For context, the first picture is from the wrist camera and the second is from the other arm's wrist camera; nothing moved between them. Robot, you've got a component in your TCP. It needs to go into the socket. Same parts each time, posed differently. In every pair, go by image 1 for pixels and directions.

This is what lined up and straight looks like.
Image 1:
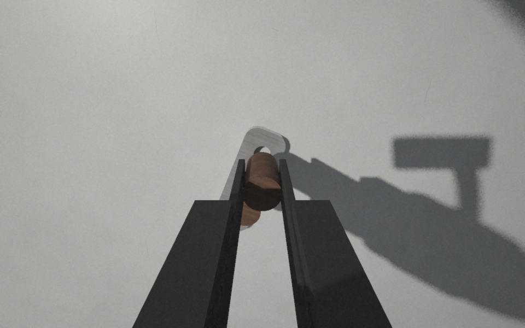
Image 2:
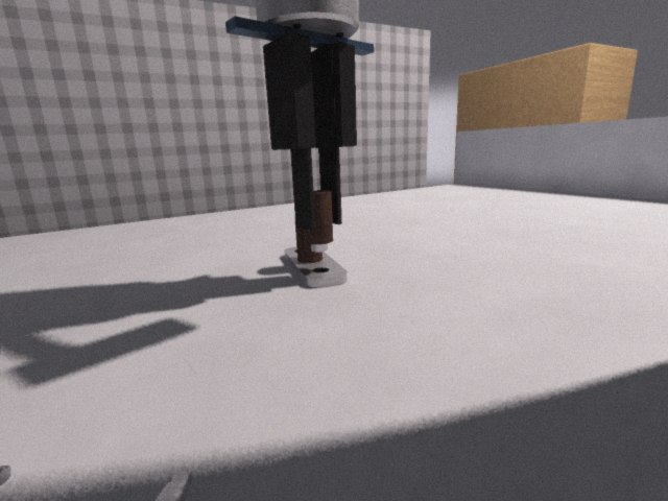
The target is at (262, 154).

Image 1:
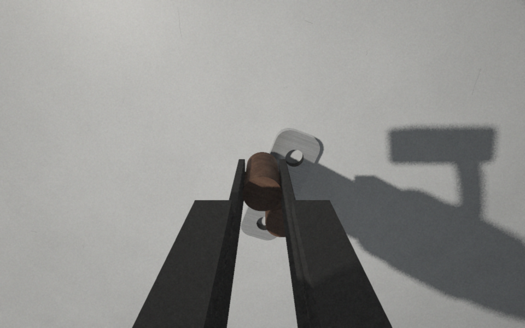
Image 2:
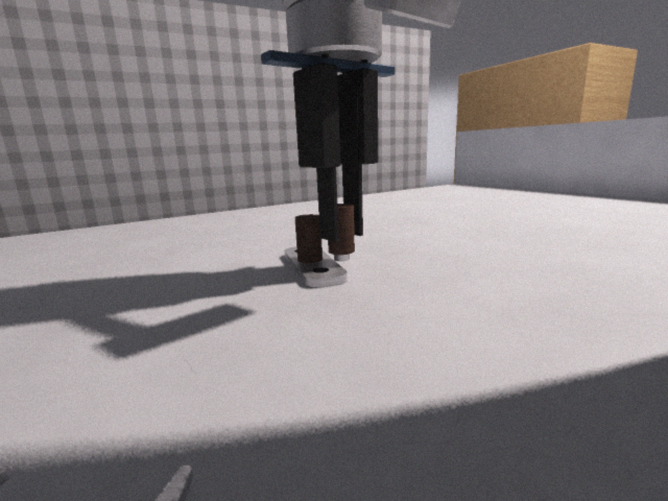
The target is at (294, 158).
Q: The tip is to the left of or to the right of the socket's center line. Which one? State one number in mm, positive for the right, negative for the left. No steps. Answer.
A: -22.6
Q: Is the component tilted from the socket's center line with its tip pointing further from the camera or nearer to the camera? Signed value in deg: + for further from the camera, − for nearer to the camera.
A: 0
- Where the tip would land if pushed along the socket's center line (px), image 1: (262, 161)

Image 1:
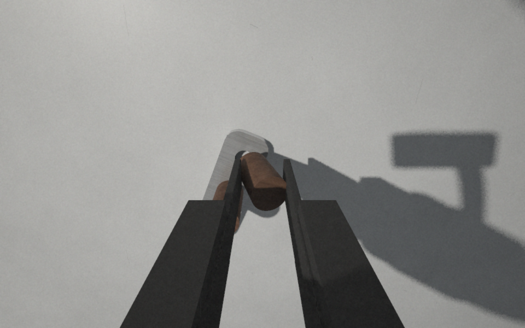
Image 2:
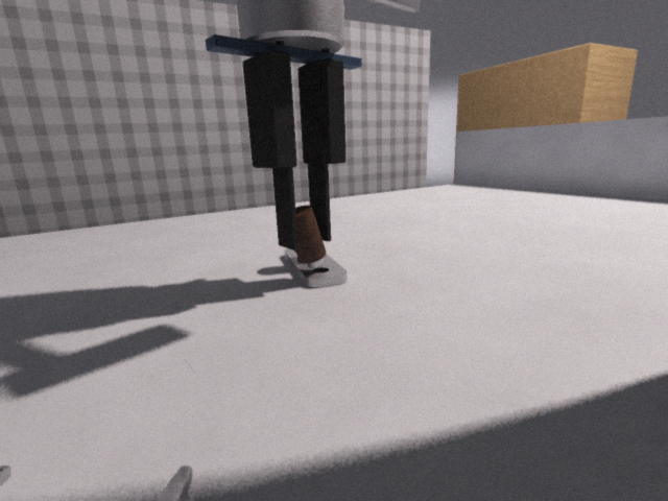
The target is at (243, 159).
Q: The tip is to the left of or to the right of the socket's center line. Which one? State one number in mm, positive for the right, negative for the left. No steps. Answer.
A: 4.5
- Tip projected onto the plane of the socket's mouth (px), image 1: (250, 159)

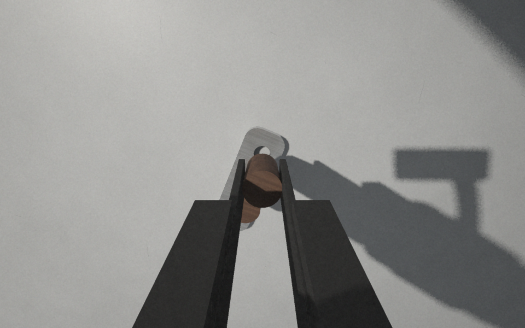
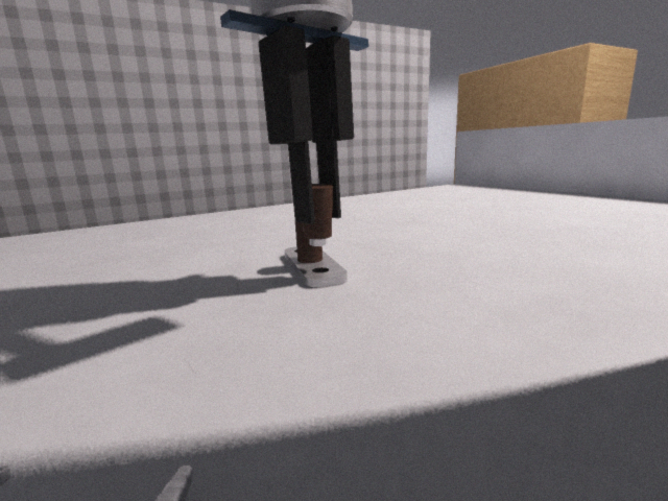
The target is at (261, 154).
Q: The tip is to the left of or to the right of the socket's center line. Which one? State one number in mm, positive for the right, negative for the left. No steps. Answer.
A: 0.2
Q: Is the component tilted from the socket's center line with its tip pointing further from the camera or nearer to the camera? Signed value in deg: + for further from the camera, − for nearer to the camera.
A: 5
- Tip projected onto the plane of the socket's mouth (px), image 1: (262, 155)

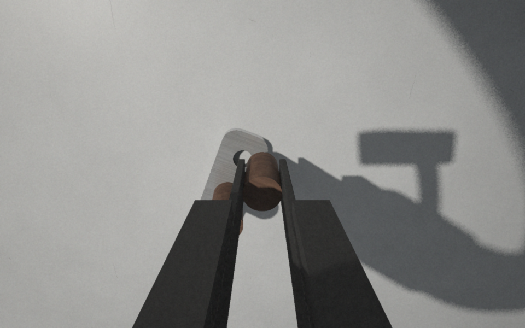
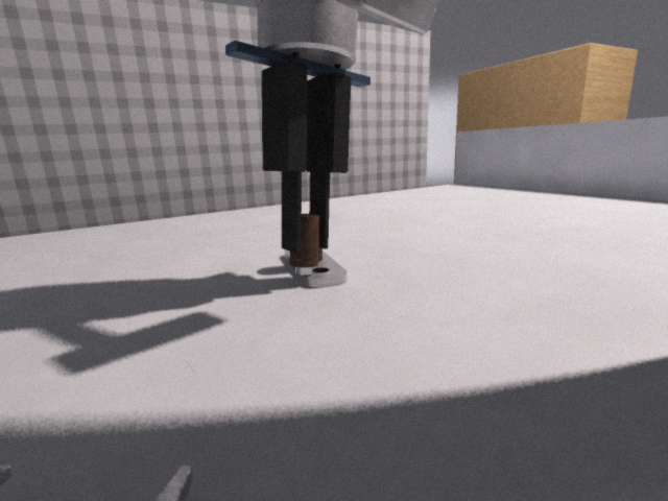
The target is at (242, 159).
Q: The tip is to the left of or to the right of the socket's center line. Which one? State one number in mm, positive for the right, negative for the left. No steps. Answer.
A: 13.1
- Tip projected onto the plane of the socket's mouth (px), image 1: (262, 162)

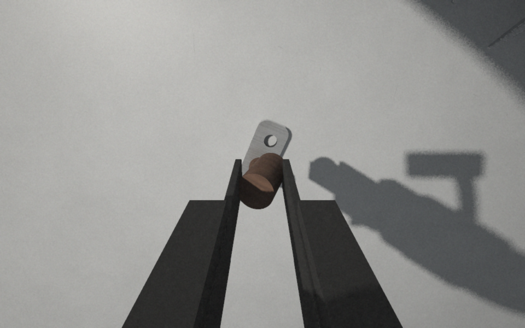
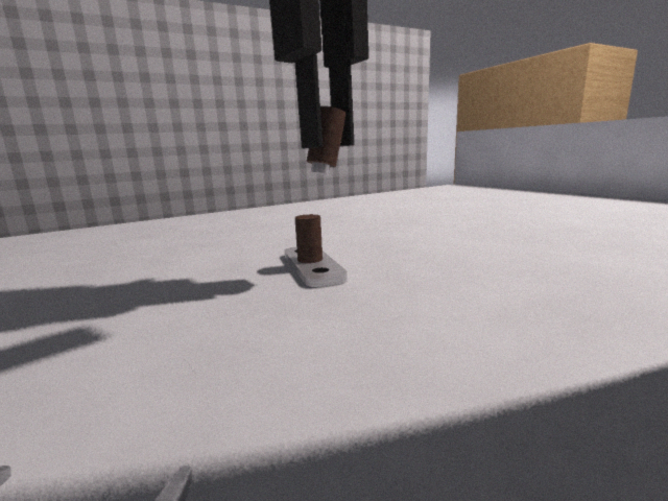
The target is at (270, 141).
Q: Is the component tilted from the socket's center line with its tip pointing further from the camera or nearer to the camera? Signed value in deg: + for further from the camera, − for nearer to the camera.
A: 3
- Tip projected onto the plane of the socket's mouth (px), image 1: (270, 136)
